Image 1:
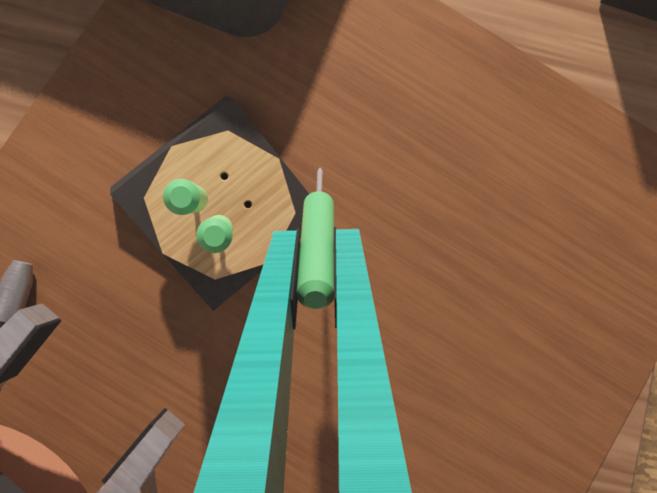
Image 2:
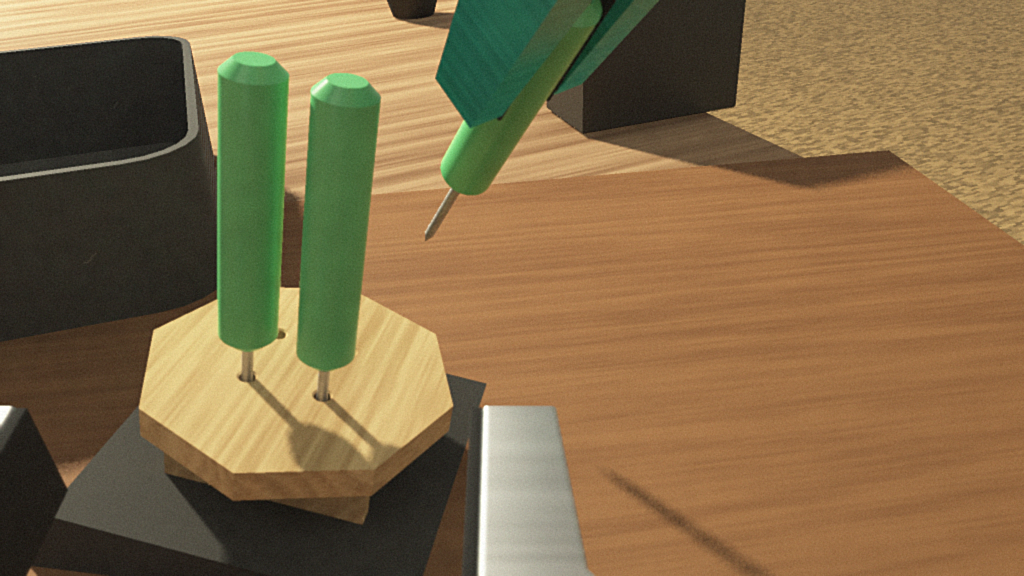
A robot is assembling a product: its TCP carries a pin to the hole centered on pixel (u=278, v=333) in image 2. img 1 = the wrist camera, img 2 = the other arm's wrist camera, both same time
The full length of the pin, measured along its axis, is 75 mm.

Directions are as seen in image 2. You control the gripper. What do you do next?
Tilt the pin's tail end 10 deg left and 31 deg to the far side, pivoting on its leading end. Shift the pin 26.8 mm left and 22.4 mm to the near side. Then guide it straight in.
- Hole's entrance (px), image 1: [224, 176]
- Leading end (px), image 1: [320, 167]
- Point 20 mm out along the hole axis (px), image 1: [223, 173]
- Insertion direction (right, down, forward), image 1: [-0.17, -0.07, 0.98]
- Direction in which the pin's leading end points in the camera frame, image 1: [0.00, -0.57, 0.82]
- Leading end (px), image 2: [425, 240]
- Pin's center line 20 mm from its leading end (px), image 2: [455, 191]
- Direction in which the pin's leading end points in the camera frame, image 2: [-0.36, 0.42, 0.83]
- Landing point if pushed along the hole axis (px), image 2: [419, 283]
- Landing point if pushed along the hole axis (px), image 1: [315, 169]
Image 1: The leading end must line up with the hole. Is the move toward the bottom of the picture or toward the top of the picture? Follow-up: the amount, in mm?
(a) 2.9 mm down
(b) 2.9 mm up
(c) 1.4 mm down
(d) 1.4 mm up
a
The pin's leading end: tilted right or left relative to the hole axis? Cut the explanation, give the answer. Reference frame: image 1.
Right
